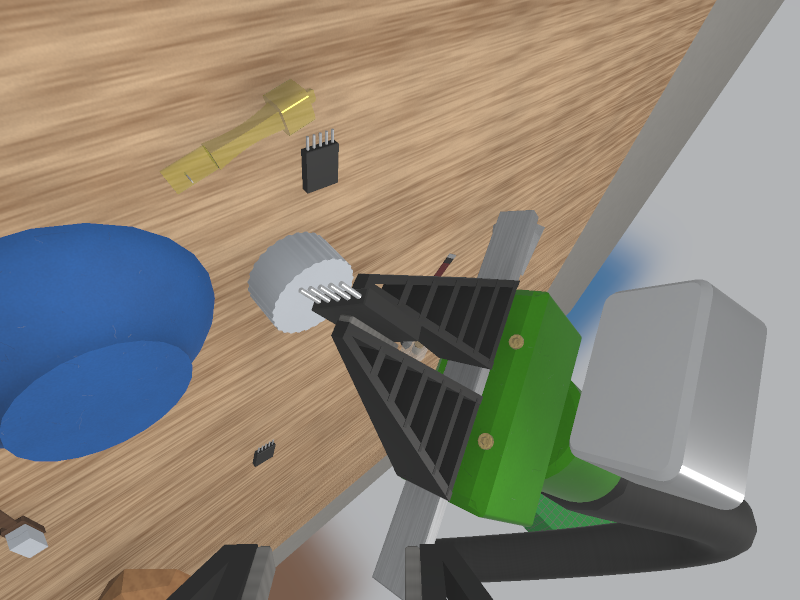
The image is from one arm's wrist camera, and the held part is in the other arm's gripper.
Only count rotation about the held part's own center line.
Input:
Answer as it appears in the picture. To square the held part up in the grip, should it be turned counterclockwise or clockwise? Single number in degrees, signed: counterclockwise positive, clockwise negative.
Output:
-11
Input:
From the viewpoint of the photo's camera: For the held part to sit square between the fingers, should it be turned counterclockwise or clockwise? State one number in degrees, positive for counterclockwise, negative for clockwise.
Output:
-11
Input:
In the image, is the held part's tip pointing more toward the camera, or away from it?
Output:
toward
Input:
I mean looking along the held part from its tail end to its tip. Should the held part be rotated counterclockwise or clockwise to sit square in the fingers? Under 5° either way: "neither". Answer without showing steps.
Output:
counterclockwise
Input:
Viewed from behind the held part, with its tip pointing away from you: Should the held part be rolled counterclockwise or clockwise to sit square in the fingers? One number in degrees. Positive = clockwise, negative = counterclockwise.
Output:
-11
